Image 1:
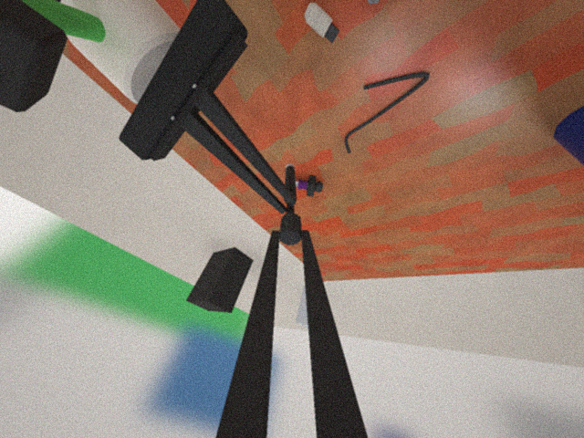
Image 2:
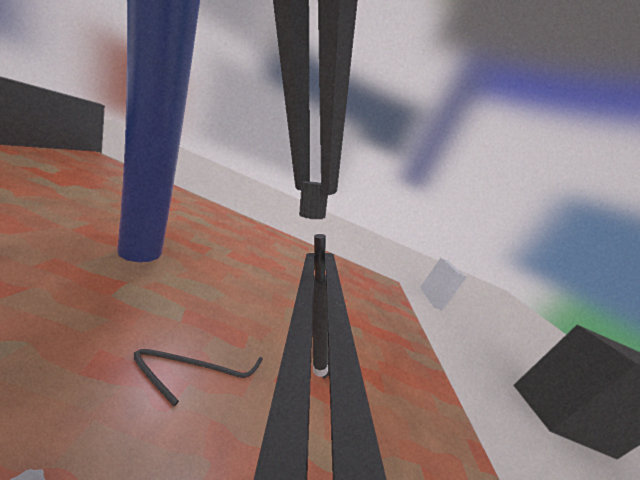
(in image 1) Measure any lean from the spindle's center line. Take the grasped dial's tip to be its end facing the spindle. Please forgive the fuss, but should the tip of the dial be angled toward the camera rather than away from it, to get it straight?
No

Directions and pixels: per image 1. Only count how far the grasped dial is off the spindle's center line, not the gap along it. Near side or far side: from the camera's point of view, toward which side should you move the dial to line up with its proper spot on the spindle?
Far side
